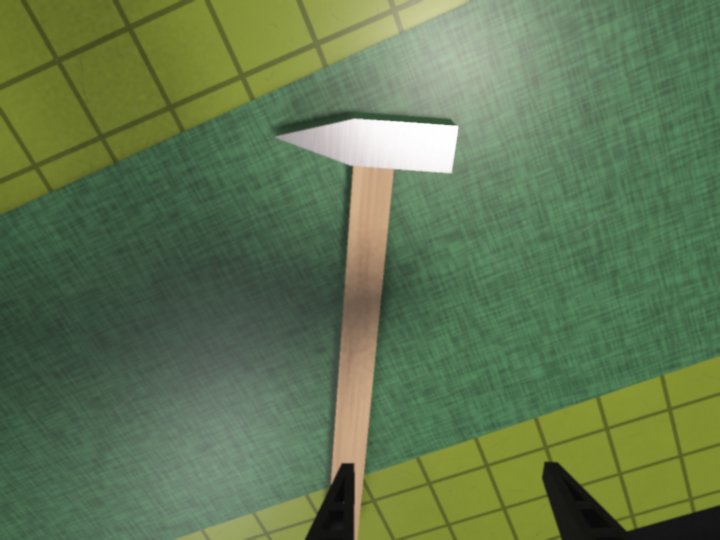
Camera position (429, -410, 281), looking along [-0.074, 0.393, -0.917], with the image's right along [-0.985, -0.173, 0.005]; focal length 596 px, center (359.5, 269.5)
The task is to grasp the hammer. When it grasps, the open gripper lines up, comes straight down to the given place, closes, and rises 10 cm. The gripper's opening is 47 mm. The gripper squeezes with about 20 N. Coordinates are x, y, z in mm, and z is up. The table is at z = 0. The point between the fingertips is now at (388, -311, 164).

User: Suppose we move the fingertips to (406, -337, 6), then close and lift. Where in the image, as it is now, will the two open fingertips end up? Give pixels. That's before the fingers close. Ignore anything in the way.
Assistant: (328, 185) and (427, 185)

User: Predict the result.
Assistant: It's held firmly, and lifts cleanly.

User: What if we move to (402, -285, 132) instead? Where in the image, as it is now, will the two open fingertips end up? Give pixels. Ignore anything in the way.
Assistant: (299, 454) and (448, 453)

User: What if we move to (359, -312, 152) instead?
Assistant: (461, 448) and (634, 447)

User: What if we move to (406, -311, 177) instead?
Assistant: (278, 500) and (484, 499)

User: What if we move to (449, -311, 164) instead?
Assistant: (110, 438) and (304, 437)

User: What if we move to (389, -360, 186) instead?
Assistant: (394, 344) and (649, 343)
